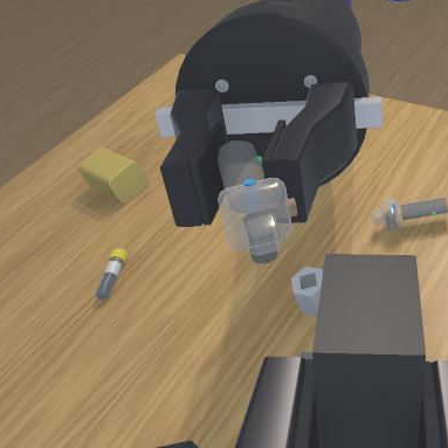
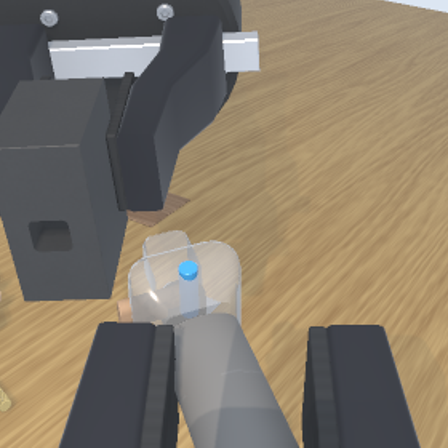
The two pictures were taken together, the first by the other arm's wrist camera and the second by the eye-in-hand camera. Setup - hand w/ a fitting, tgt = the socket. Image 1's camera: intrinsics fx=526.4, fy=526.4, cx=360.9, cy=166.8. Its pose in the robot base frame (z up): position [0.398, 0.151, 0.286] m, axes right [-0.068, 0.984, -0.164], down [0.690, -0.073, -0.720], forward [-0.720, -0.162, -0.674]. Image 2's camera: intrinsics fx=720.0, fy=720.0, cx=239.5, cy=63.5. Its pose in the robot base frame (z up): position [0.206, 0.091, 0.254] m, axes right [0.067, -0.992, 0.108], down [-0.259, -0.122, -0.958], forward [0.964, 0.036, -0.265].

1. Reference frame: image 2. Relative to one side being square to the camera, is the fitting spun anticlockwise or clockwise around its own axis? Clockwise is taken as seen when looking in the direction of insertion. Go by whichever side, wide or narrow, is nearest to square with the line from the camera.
Clockwise

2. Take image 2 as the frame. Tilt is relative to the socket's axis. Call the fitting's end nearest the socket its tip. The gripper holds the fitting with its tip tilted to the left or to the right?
The tip is tilted to the left.

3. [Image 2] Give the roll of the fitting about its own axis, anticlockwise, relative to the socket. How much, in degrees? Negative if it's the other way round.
-4

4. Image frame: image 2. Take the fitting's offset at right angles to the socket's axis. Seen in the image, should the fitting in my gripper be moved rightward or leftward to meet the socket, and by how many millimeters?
Leftward, 20.9 mm

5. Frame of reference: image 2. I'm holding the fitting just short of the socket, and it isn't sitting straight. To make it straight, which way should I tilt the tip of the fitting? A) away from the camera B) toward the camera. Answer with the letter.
B

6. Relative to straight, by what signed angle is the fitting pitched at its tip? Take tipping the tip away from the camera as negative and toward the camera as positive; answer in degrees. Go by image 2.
-7°

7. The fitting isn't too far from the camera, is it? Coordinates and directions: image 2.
No, it isn't.

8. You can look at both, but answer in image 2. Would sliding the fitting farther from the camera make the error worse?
No
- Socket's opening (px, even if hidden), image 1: (370, 329)
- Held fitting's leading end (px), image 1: (266, 244)
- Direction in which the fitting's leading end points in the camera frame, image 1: [0.34, 0.46, -0.82]
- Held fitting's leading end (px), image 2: (162, 246)
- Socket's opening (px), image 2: (50, 236)
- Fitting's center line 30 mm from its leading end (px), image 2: (219, 382)
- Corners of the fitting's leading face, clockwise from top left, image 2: (145, 237), (178, 229), (179, 254), (147, 263)
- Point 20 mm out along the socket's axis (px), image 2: (24, 312)
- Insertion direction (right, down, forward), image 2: [0.01, -0.48, 0.88]
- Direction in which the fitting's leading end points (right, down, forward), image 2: [-0.36, -0.44, 0.83]
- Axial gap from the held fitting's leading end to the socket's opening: 16.4 mm
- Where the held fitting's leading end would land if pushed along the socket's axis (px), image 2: (171, 187)
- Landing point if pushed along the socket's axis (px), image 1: (253, 290)
